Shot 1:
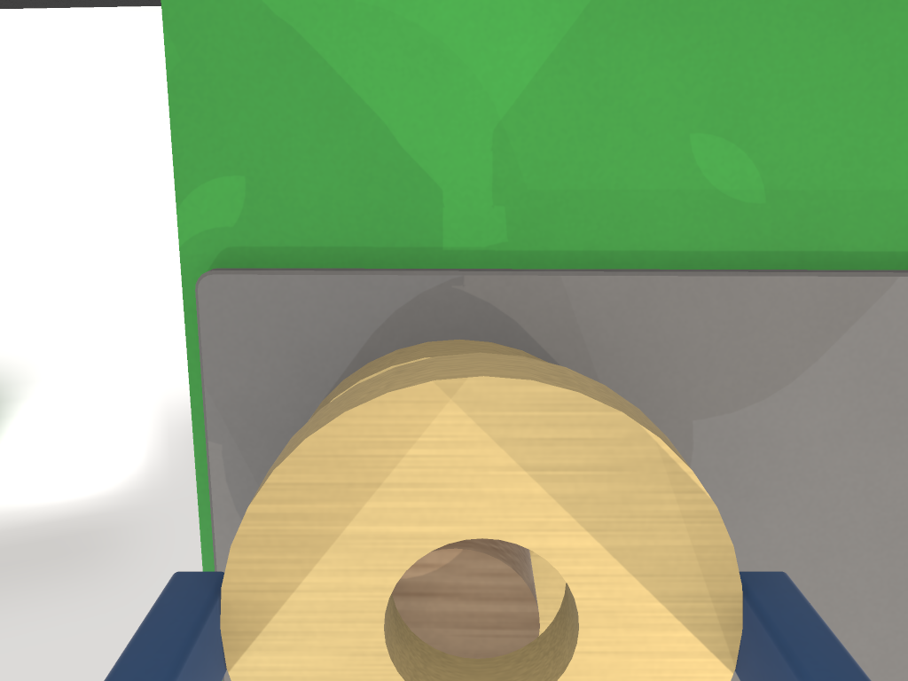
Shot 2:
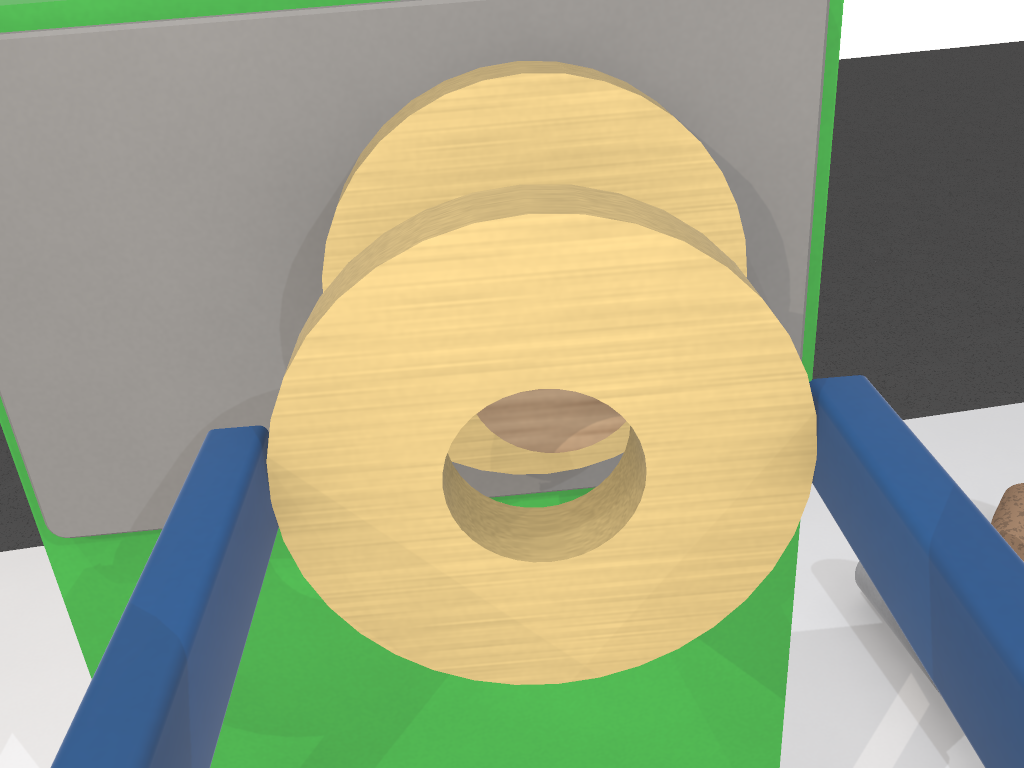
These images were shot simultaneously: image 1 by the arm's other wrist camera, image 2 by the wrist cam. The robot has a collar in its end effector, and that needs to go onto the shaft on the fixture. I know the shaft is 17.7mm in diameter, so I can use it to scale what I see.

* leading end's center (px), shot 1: [478, 580]
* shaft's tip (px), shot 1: [455, 625]
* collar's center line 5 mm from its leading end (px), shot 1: [480, 606]
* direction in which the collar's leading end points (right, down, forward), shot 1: [0.00, -0.23, 0.97]
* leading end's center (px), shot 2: [537, 429]
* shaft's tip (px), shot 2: [557, 372]
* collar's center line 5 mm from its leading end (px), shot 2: [541, 456]
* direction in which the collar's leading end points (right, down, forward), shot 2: [-0.05, -0.45, 0.89]
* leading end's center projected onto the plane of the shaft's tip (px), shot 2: [536, 426]
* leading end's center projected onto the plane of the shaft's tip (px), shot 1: [478, 577]

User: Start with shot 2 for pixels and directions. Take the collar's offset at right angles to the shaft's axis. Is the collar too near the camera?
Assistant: No

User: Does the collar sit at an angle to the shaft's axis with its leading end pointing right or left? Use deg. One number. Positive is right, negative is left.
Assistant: 1

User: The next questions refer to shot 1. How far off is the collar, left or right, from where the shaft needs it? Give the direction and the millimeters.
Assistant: 2.3 mm right

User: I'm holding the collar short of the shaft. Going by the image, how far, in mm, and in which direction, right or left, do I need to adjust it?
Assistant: 2.3 mm, left
